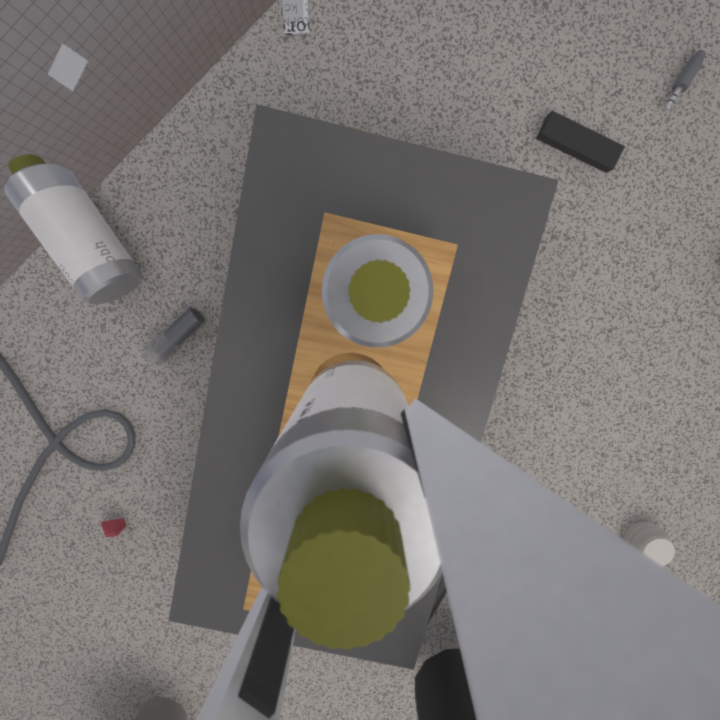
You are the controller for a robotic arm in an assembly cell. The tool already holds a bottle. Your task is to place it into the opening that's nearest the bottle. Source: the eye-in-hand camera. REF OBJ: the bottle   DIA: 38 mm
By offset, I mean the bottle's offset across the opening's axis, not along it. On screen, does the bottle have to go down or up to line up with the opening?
Down

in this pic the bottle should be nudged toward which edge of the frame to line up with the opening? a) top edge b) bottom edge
b

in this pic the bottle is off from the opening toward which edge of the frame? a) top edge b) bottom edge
a

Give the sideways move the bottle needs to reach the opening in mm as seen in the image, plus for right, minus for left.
-3 mm
